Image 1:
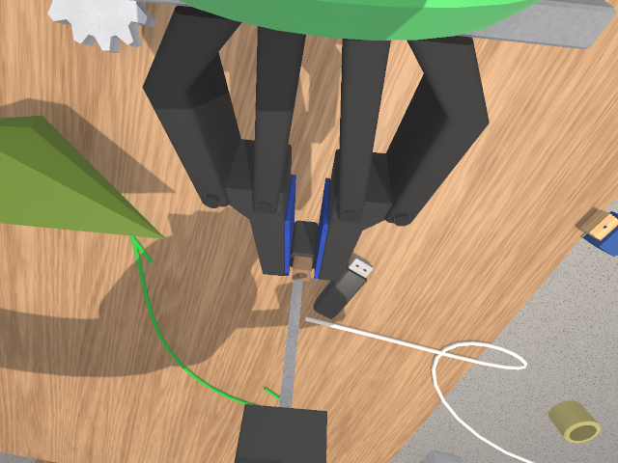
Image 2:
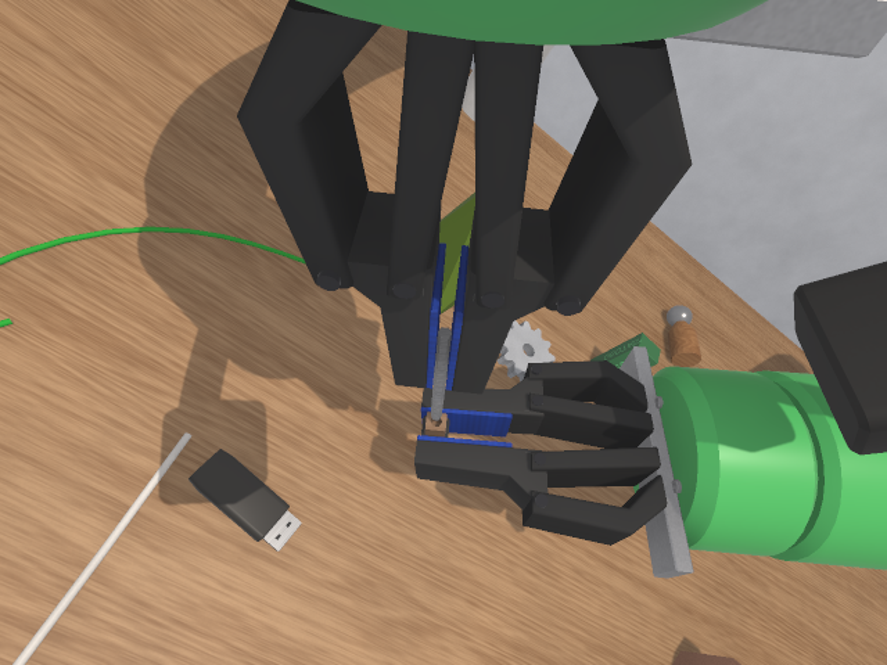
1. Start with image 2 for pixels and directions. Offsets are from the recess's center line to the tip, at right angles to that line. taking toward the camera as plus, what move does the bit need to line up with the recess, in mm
+1.1 mm
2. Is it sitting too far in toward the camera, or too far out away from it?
Too far out away from it
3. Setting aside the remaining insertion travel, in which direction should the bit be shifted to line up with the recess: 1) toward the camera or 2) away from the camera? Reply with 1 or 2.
1
